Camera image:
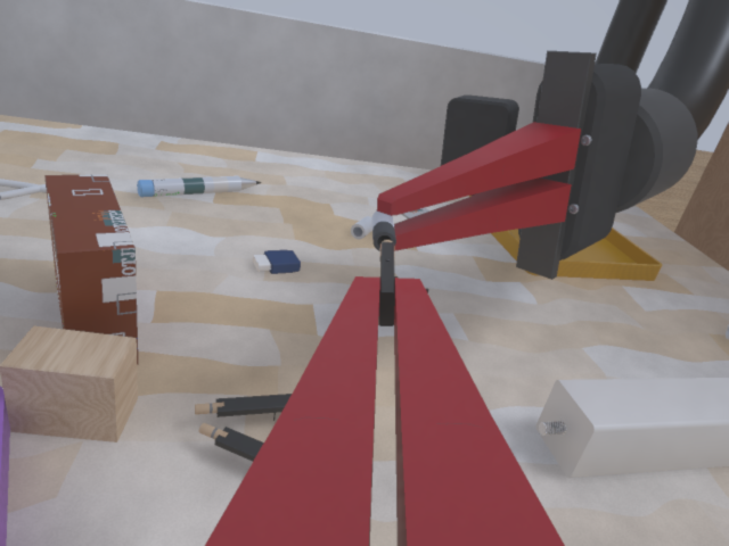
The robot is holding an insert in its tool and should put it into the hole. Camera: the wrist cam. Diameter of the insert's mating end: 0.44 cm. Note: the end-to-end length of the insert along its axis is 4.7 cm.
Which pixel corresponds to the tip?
(387, 246)
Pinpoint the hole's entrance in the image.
(384, 241)
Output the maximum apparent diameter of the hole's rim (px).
14
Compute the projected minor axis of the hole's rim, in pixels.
13
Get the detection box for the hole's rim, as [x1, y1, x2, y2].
[377, 235, 391, 248]
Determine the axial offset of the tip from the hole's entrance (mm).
12
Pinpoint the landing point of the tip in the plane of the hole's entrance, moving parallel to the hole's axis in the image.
(385, 233)
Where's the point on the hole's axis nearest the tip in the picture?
(386, 255)
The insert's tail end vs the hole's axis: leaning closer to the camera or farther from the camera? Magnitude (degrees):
4° closer
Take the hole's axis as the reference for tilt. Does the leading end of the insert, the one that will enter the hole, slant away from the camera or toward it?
away
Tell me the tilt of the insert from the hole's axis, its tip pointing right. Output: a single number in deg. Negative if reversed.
2
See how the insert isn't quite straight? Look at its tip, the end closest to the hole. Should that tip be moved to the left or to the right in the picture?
Left
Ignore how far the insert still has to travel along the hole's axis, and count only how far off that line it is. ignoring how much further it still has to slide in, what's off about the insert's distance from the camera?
it's too close
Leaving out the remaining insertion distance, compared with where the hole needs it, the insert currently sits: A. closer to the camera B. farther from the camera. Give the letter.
A
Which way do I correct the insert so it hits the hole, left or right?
left
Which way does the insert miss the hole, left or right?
right
